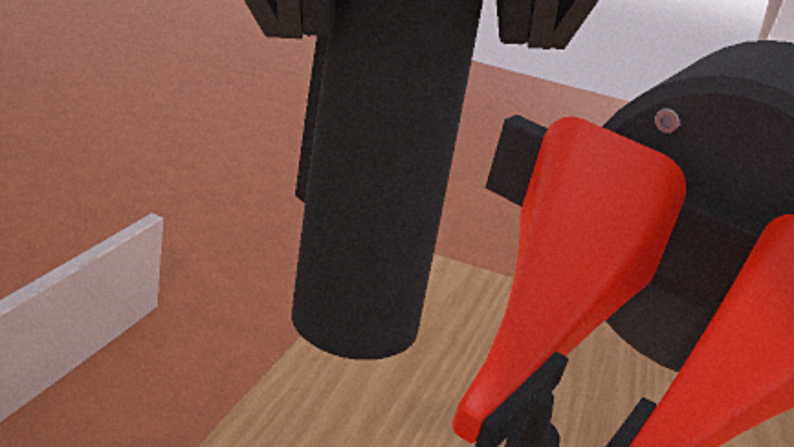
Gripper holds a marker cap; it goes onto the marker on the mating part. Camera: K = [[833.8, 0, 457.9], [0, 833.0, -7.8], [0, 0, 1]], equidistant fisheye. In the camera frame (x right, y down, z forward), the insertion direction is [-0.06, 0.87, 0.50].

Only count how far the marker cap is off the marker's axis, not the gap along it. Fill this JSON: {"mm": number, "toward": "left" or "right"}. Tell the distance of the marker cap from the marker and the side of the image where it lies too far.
{"mm": 18.3, "toward": "left"}
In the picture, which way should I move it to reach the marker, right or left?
right
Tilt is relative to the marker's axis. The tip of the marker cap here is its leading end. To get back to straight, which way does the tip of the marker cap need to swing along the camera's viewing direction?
Away from the camera
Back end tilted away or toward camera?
away
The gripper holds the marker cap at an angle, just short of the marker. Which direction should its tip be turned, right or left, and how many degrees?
Right, 6 degrees
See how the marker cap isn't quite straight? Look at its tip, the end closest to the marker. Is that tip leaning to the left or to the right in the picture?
Left
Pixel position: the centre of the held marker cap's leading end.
(354,324)
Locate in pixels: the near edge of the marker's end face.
(544,405)
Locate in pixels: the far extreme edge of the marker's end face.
(545,389)
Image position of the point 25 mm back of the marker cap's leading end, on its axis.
(397,62)
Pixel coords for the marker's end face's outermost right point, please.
(554,397)
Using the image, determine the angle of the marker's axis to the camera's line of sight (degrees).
34°
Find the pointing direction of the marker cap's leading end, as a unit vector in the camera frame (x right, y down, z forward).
[-0.18, 0.97, 0.18]
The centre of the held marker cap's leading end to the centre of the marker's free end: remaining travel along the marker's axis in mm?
9.0 mm
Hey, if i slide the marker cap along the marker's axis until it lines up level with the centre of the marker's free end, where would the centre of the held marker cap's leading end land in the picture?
(357,378)
